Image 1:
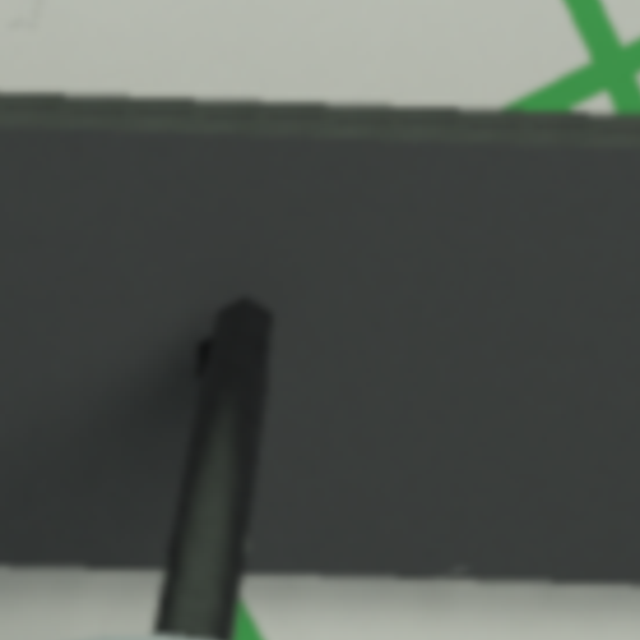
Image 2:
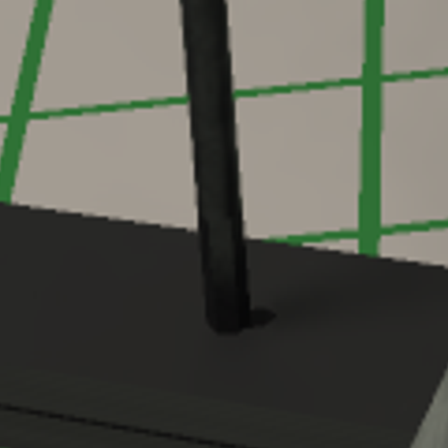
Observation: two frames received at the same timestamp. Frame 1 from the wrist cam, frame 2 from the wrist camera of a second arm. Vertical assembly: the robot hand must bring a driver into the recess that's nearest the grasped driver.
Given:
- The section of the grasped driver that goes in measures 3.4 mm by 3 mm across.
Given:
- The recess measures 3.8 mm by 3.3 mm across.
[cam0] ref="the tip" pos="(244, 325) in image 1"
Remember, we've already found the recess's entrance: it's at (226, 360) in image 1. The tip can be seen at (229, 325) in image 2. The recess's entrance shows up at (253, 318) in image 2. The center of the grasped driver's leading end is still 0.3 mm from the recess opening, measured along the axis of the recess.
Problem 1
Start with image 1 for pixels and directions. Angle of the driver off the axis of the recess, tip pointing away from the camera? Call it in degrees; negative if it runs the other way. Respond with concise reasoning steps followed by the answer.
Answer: If it were straight, the driver would be seen about 17° from end-on
It's seen about 17° from end-on
Its back end leans 17 - 17 = 0°
=> 0
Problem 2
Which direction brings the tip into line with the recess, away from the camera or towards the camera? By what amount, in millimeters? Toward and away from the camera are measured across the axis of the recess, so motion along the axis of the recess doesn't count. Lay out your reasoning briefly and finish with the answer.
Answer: Image 1: tip at (244, 325), recess at (226, 360)
Image 2: tip at (229, 325), recess at (253, 318)
Let g be the gap along the axis, d the offset away from image 1's camera, and s the offset to the right in image 1
s ≈ 1.2 mm
In image 1 it looks -1.7 mm out along the axis: 0.31 g + 0.95 d - 0.01 s = -1.7
In image 2 it looks -0.3 mm out along the axis: 0.9 g + 0.39 d + 0.2 s = -0.3
Solving: g = 0.2 mm, d = -1.8 mm
=> away, 1.8 mm
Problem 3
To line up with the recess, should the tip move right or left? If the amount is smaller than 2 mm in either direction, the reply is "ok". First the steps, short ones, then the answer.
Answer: Tip at (244, 325), recess at (226, 360)
Gap along the axis ≈ 0.3 mm
Pushed straight in, it lands at (244, 324)
Its miss has a component of 21.7 px right
Scale that way ≈ 18.83 px/mm
Offset = 21.7 / 18.83 = 1.2 mm
=> ok
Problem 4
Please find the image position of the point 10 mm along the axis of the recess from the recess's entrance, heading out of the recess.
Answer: (233, 421)
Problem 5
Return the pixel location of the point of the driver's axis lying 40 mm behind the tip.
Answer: (199, 600)
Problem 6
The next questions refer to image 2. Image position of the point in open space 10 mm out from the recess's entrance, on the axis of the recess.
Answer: (235, 200)
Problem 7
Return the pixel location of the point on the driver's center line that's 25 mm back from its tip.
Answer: (205, 27)
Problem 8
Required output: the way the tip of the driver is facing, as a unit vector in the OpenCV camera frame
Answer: [0.04, 0.86, 0.51]
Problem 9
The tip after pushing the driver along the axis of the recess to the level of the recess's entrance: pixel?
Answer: (229, 328)
